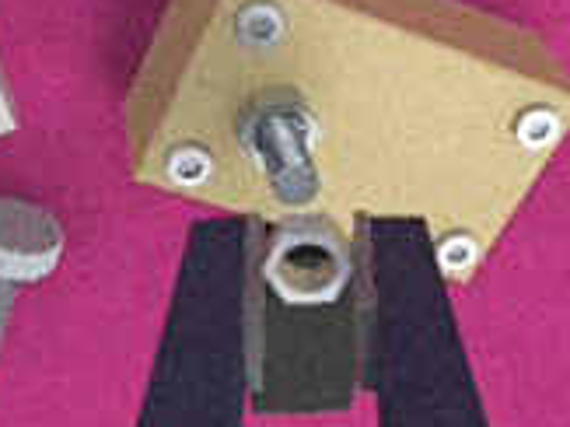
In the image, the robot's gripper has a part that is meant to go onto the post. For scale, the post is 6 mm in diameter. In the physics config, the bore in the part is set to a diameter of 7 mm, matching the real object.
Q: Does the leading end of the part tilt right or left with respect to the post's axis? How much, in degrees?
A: right, 8.7 degrees

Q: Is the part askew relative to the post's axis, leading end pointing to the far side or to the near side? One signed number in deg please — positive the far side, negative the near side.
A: 7.0

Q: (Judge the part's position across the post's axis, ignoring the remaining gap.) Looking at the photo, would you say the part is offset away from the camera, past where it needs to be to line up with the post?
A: Yes
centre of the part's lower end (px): [307, 245]
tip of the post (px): [296, 187]
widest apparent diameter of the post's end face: 48 px
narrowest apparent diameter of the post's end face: 39 px
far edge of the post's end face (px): [302, 206]
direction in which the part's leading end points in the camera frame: [0.04, -0.49, 0.87]
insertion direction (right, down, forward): [-0.14, -0.55, 0.83]
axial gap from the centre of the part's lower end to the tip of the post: 2.5 mm
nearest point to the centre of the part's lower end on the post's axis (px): [300, 199]
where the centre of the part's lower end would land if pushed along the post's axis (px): [303, 233]
